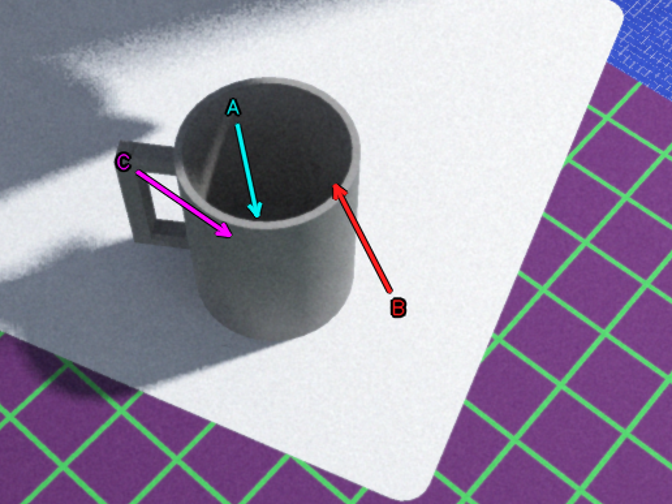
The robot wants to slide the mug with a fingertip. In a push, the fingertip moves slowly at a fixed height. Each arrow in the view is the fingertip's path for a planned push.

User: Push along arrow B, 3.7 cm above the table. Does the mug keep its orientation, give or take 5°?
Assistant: No
